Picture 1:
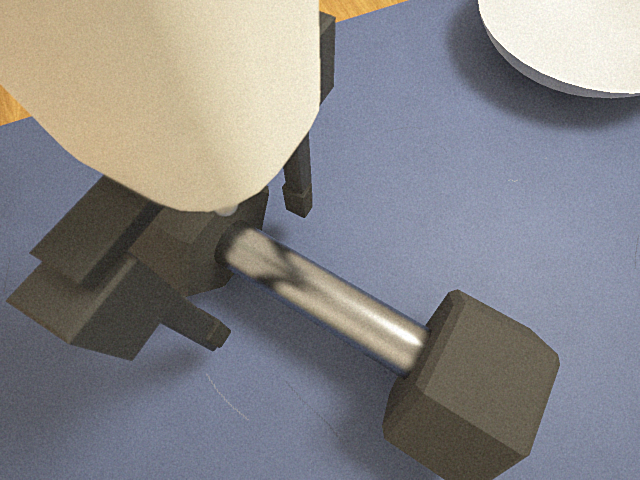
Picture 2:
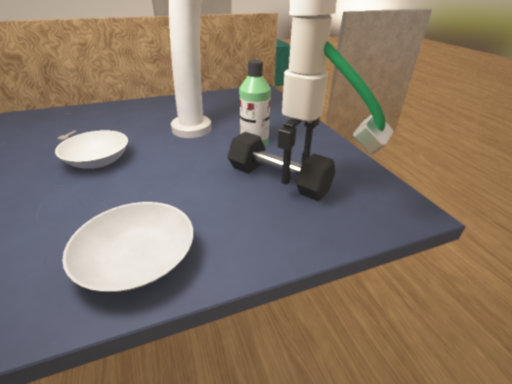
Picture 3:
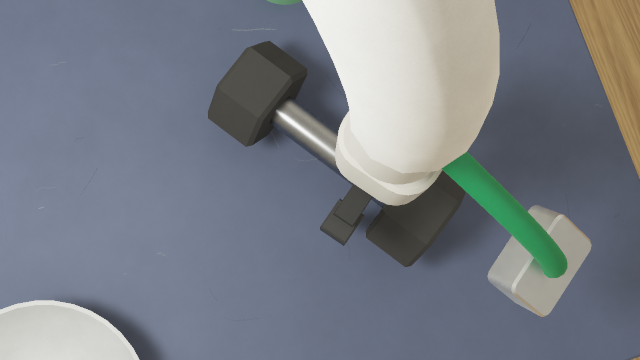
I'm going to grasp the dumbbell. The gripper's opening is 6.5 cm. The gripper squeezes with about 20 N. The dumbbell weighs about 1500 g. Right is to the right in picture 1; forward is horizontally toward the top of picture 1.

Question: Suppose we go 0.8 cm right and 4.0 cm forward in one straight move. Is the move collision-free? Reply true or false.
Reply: false
